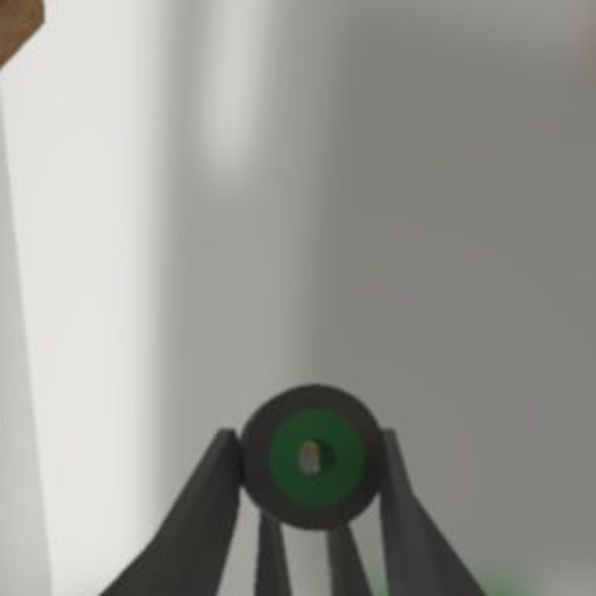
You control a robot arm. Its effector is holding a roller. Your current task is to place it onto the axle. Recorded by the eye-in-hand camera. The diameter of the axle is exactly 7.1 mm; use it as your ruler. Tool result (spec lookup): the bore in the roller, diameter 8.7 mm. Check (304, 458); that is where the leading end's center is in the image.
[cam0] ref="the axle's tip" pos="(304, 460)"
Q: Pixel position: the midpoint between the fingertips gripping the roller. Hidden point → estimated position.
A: (309, 460)
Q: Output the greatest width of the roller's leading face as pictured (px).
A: 136
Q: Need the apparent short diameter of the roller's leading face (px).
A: 132
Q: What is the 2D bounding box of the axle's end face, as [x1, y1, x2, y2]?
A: [290, 446, 318, 474]
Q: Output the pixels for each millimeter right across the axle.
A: 4.0
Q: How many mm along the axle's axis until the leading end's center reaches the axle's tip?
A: Hard to tell from nearly end-on: roughly 0 to 8 mm. A side view would settle it.
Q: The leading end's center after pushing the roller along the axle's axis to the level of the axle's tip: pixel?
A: (303, 458)
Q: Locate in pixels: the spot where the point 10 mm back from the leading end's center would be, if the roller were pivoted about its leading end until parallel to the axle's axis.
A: (307, 459)
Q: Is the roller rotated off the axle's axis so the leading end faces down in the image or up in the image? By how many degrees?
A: 1° down
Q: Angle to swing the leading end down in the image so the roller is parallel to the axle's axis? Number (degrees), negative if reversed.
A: -1
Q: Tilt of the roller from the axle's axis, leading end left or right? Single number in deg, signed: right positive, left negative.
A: -8
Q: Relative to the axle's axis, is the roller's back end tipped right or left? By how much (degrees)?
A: 8° right
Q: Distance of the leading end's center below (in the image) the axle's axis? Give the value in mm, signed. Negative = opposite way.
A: -0.5
